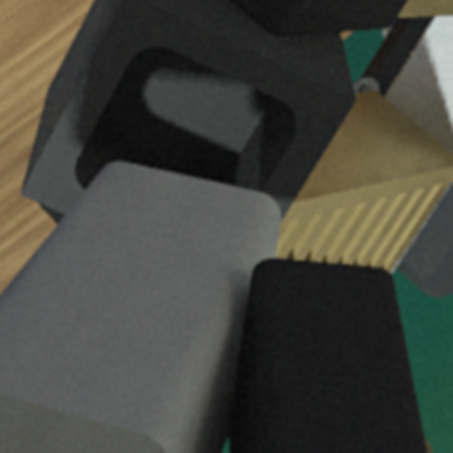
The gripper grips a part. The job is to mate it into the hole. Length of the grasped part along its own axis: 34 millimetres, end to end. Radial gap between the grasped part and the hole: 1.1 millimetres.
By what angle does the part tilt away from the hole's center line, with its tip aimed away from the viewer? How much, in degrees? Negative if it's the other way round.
6
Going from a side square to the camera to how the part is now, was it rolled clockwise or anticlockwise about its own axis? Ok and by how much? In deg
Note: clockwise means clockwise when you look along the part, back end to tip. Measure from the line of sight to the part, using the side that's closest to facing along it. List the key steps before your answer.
Across its tip, its midline runs from [92, 241] to [271, 283]
Square to the camera, that would run from [100, 213] to [262, 311]
So it's rolled about 20° anticlockwise
=> 20° anticlockwise
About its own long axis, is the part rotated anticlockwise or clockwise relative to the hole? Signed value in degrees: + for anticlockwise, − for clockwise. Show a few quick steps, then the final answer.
Across its tip, its midline runs from [92, 241] to [271, 283]
Matched to the hole, that would run from [101, 212] to [261, 312]
So it's rolled about 21° anticlockwise
=> 21
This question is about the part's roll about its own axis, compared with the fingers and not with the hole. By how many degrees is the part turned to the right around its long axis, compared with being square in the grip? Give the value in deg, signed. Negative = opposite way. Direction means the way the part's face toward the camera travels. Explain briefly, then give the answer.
Across its tip, its midline runs from [92, 241] to [271, 283]
Square in the fingers, that would run from [92, 242] to [272, 282]
So it's rolled about 1° to the right
=> 1
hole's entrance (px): [184, 148]
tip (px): [180, 262]
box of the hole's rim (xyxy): [64, 36, 309, 253]
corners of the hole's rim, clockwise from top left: [143, 36], [309, 113], [224, 253], [64, 182]
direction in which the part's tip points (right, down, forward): [0.28, -0.22, 0.93]
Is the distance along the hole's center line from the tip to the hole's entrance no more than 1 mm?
no
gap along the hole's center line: 19.3 mm
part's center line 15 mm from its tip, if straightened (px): [176, 380]
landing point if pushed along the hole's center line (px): [184, 148]
